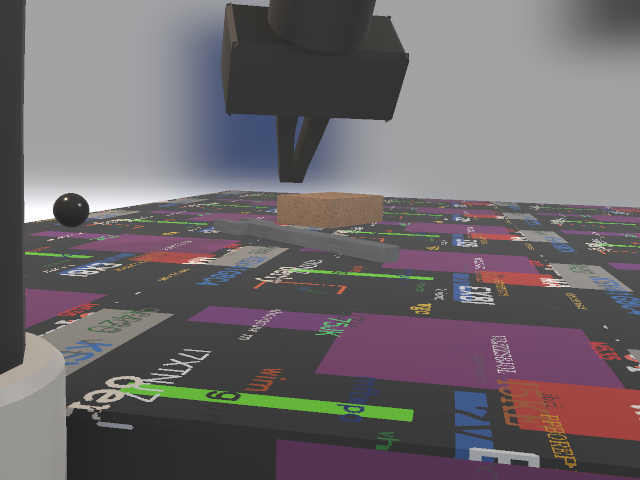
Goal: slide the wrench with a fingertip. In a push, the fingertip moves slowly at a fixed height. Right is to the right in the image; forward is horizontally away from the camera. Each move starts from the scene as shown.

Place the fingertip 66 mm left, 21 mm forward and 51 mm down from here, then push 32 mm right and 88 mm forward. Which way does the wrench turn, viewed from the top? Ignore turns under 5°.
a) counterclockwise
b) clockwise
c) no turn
b

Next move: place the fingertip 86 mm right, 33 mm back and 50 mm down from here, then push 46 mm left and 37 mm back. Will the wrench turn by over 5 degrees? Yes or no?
Yes

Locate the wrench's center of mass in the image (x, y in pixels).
(293, 235)
